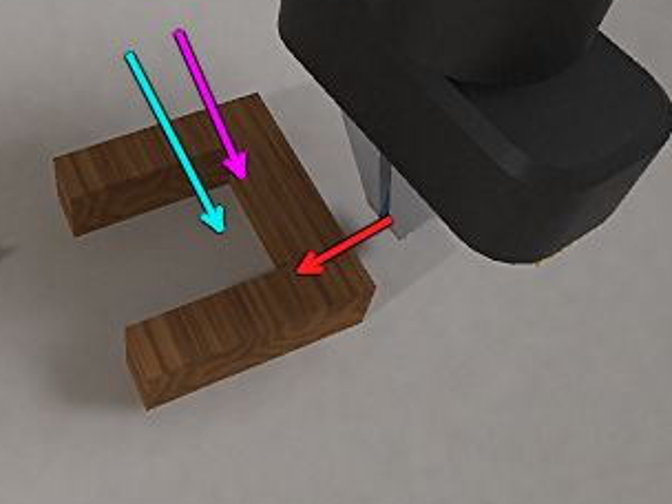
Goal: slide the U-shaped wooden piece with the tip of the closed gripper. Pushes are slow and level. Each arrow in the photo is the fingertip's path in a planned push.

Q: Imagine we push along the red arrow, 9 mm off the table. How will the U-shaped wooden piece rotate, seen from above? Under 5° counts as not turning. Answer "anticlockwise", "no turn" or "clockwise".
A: clockwise
